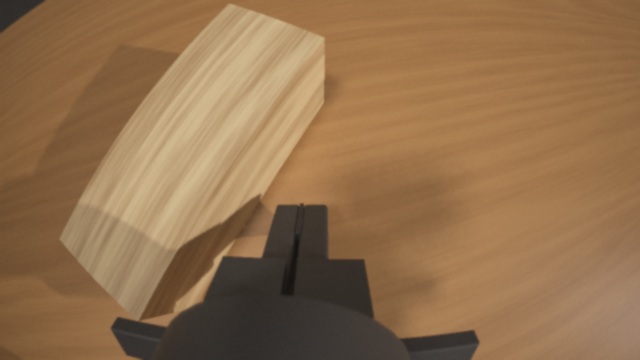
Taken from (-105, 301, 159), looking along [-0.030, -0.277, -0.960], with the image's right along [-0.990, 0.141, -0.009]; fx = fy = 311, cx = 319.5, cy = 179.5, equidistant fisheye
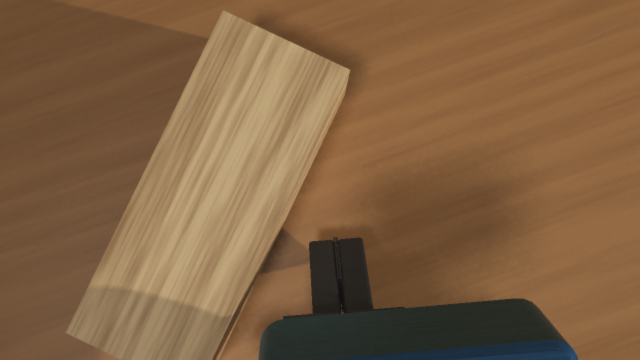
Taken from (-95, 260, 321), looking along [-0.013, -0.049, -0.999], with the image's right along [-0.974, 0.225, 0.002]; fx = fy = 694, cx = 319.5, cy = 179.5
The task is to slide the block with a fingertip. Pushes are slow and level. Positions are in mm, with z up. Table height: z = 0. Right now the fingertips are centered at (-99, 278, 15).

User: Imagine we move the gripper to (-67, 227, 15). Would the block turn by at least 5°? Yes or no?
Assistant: Yes
